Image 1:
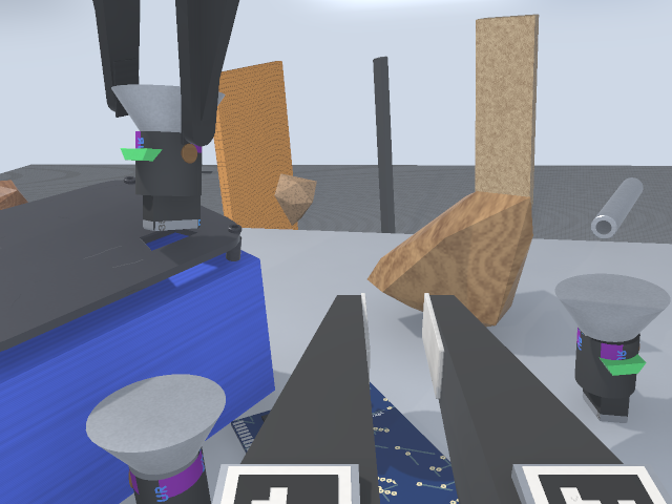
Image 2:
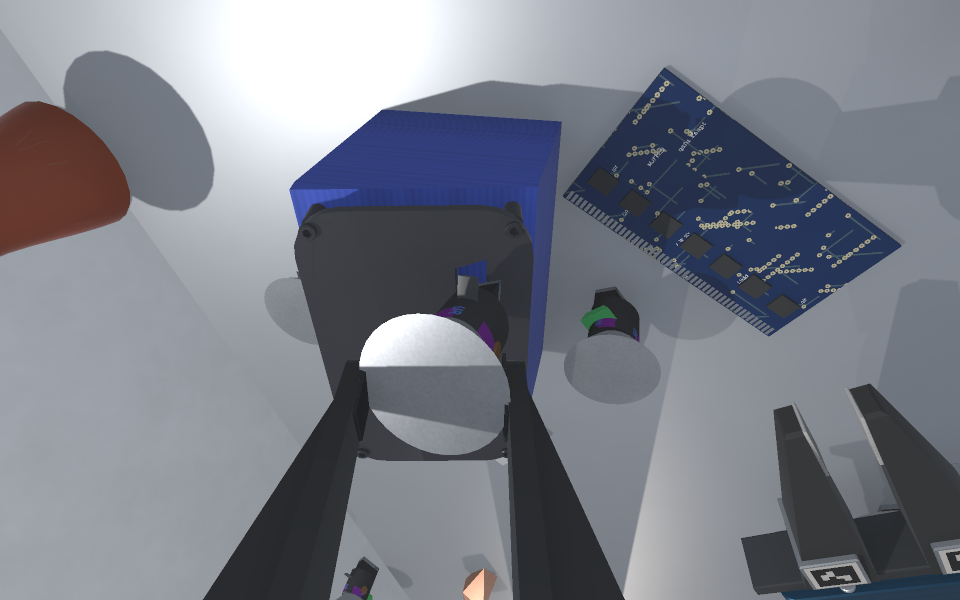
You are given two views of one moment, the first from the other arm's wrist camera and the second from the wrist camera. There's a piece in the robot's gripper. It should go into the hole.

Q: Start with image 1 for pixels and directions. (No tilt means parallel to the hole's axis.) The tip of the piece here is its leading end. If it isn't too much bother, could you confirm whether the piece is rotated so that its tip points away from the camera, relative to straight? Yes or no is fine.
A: No
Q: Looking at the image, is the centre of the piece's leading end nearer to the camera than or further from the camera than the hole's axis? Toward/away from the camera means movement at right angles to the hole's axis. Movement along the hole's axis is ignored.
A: Nearer
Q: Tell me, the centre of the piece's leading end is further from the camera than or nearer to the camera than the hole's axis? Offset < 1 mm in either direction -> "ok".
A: Nearer
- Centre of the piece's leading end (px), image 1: [169, 228]
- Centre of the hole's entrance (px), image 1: [167, 235]
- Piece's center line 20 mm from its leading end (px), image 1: [169, 164]
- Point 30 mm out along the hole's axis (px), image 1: [168, 147]
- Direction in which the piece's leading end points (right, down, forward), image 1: [-0.03, 0.99, 0.12]
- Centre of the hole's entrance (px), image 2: [472, 290]
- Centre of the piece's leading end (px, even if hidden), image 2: [486, 309]
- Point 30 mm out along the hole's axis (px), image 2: [470, 365]
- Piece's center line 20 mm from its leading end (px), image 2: [464, 341]
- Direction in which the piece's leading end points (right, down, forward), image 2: [0.28, -0.40, 0.87]
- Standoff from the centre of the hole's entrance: 5.0 mm
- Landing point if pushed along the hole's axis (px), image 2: [486, 298]
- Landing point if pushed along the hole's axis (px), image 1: [168, 242]
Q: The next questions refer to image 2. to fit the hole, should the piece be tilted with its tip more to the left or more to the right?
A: left
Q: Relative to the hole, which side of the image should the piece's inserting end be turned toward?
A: Left
